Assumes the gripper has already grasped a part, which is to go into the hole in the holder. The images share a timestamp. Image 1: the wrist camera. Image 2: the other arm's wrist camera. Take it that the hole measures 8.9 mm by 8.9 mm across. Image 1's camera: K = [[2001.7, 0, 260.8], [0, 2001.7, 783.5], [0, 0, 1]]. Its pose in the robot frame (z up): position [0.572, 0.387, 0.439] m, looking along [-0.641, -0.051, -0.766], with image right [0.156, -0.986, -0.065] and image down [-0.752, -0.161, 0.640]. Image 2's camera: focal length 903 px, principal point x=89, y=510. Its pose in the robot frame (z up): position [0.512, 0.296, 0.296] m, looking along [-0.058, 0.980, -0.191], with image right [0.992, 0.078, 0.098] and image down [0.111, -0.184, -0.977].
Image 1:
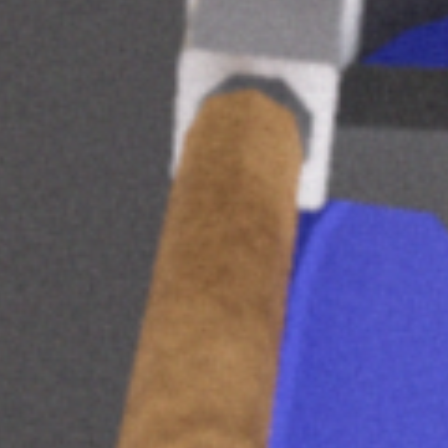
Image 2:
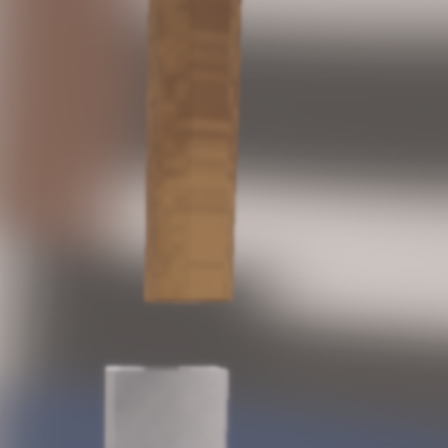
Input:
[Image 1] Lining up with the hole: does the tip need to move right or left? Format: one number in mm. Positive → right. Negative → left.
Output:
0.5

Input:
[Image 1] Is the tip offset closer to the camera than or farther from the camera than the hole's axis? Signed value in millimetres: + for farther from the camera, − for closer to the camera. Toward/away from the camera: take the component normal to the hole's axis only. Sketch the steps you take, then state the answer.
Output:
Image 1: tip at x=243, y=144, hole at x=253, y=131
Image 2: tip at x=188, y=301, hole at x=163, y=368
Let g be the gap along the axis, d the offset away from image 1's camera, and s the offset to the right in image 1
s ≈ -0.5 mm
In image 1 it looks 1.0 mm out along the axis: 0.46 g + 0.89 d = 1.0
In image 2 it looks 6.6 mm out along the axis: 1.0 g - 0.04 s = 6.6
Solving: g = 6.6 mm, d = -2.3 mm
=> -2.3

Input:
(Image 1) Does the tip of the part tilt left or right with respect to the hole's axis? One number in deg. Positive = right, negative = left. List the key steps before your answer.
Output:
Tip at x=243, y=144
30 mm back along its center line: x=204, y=382
If it were straight, that would be at x=204, y=382
The difference has a component of 0.0 px left
At about 16.37 px/mm, that's 0.0 / 16.37 = 0.0 mm
Its rear end leans asin(0.0 / 30) = 0° that way
=> 0

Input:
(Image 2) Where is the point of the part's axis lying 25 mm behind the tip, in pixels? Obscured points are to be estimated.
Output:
x=194, y=29

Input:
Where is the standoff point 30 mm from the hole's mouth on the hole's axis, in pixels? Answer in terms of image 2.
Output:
x=169, y=45

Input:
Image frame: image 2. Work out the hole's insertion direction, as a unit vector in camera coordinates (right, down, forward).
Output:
[0.00, 0.98, 0.19]

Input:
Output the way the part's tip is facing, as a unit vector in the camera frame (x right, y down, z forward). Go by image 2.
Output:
[0.00, 0.98, 0.19]

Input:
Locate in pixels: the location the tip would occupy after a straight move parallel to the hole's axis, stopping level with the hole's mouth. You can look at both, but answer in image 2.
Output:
x=186, y=368

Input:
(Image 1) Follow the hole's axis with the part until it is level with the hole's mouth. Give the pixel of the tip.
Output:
x=251, y=101

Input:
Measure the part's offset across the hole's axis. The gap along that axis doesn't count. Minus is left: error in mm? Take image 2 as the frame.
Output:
2.3 mm

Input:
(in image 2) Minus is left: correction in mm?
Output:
-2.3 mm
